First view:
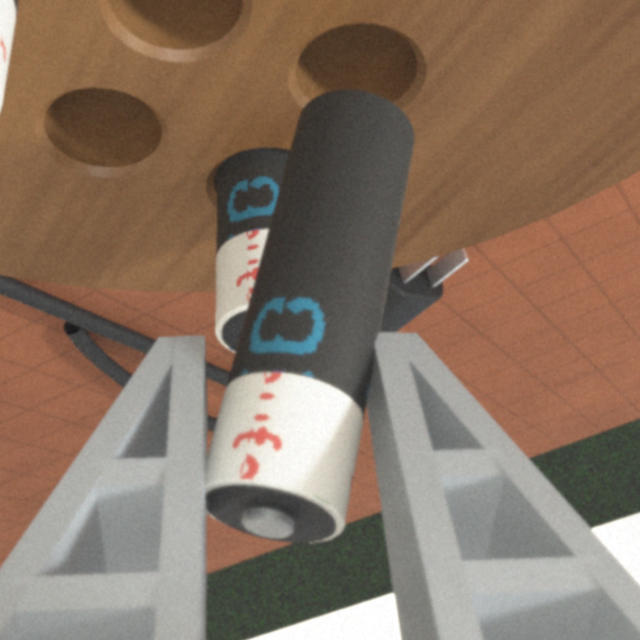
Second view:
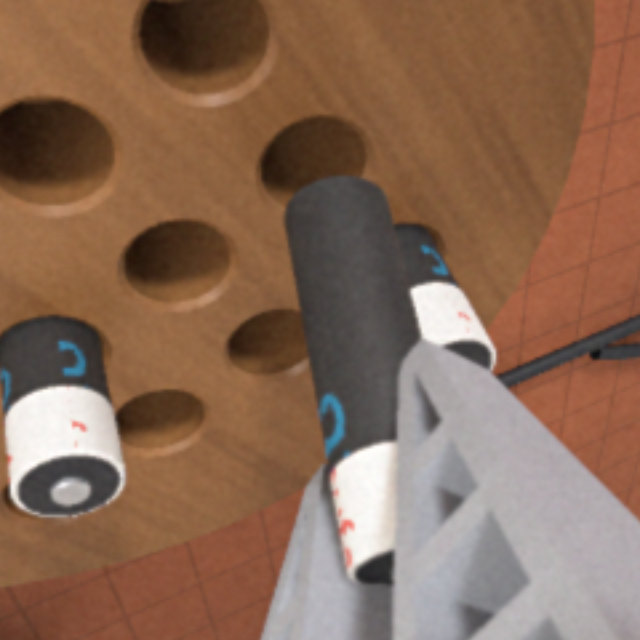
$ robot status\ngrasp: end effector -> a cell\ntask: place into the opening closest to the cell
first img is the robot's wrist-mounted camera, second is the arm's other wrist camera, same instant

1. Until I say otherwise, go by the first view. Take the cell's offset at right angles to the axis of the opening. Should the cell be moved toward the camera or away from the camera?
toward the camera
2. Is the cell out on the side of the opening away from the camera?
Yes
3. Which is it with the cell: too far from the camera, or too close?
Too far from the camera, 1 mm.
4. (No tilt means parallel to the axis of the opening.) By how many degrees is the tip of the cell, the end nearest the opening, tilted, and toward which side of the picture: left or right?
13° to the right
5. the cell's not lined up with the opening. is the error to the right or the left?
to the left
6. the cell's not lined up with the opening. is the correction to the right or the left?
to the right
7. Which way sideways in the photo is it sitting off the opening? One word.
left
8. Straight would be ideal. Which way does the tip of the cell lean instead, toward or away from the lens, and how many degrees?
Away from the lens, 2°
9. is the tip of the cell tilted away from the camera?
yes
